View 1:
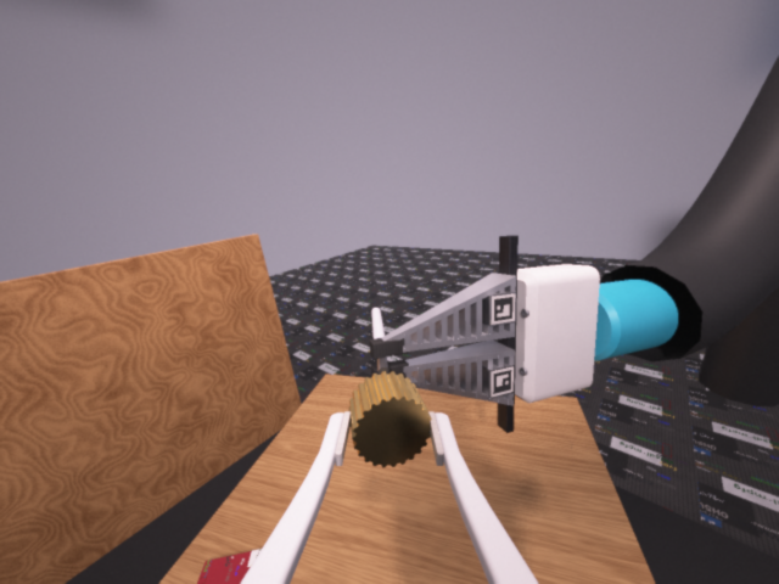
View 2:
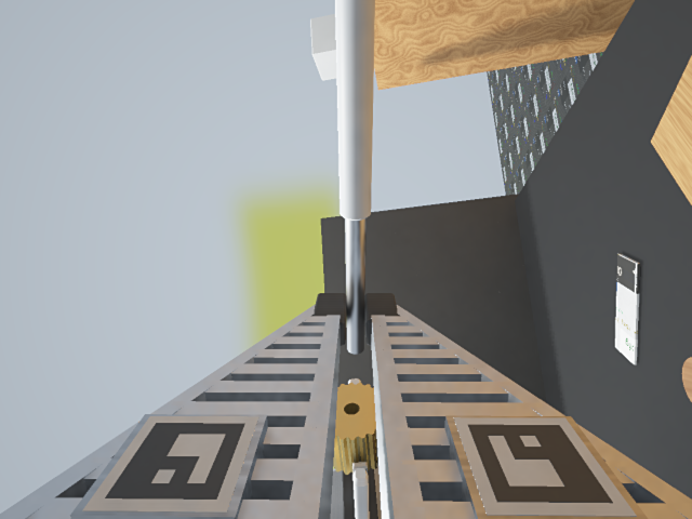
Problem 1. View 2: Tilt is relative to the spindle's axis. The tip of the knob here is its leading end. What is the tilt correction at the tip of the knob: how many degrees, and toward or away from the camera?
7° toward the camera

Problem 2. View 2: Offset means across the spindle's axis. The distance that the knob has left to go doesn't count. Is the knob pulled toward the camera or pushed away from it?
pushed

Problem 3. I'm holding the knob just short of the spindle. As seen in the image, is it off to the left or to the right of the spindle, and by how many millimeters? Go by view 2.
To the left, 1.4 mm

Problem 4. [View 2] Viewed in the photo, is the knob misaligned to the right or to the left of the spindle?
Left

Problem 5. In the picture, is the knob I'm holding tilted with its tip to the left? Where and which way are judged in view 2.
Yes

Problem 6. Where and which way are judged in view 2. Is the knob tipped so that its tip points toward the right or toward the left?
Its tip points toward the left.

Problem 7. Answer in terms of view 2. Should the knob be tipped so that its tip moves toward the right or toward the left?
Its tip should move toward the right.
